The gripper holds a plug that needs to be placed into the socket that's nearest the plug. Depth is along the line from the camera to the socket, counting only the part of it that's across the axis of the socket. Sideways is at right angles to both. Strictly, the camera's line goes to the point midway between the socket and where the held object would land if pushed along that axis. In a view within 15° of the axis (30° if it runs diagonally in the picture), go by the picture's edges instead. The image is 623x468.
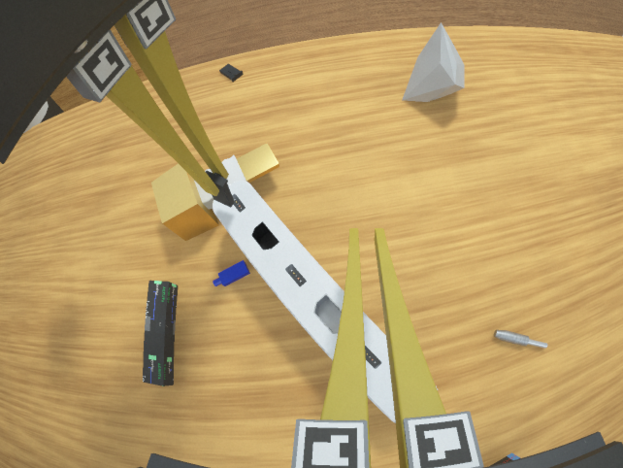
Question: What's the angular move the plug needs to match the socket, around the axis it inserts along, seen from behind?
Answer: 26 degrees clockwise

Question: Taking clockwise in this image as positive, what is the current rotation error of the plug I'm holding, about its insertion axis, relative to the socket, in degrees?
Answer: -26°

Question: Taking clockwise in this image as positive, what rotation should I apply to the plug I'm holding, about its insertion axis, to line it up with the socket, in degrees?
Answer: +26°

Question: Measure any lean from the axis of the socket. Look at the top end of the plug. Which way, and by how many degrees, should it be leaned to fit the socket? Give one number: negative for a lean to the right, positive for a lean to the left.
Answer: +8°

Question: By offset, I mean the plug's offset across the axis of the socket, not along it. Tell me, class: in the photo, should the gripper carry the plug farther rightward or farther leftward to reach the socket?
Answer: It should carry it farther rightward.

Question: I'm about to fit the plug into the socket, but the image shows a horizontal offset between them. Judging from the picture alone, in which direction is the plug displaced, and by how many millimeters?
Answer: Left, 5.6 mm.
